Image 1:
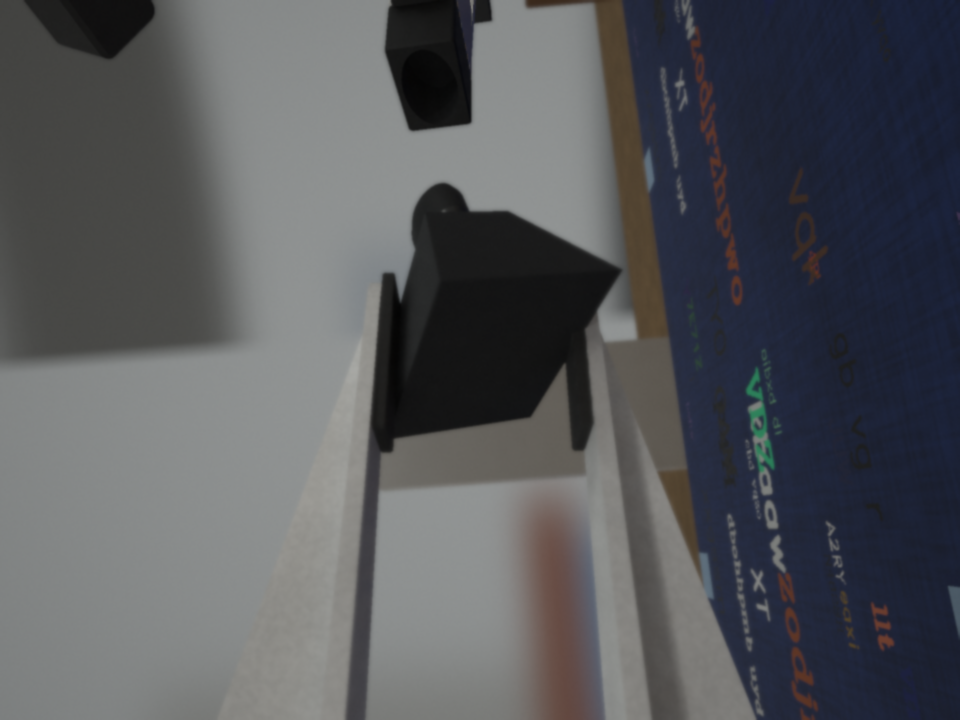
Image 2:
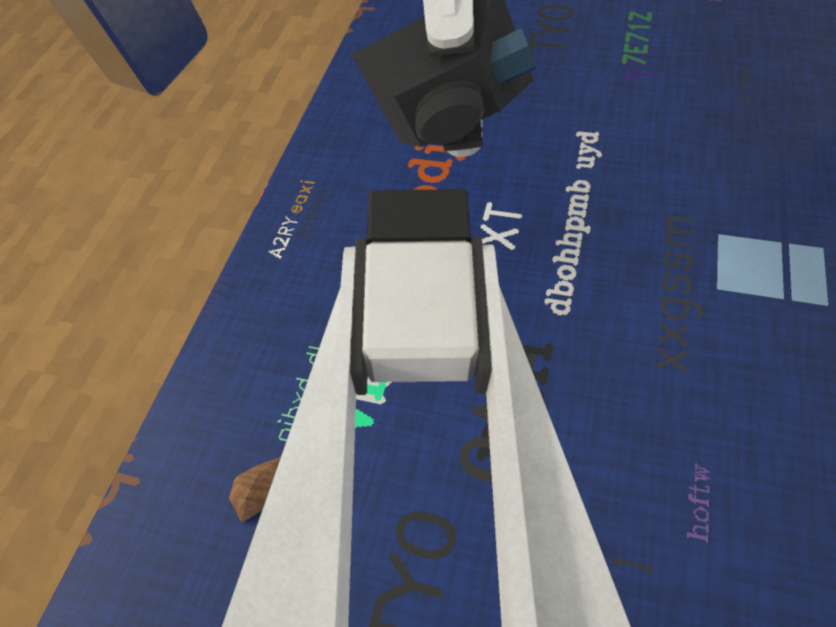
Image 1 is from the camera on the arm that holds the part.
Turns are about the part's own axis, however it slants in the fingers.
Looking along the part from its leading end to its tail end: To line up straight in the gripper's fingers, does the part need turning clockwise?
yes

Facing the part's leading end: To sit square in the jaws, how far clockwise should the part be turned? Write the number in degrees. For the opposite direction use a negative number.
17

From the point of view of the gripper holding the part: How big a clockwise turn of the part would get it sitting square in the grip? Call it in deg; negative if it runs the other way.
-17

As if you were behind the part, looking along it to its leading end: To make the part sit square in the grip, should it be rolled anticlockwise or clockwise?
anticlockwise
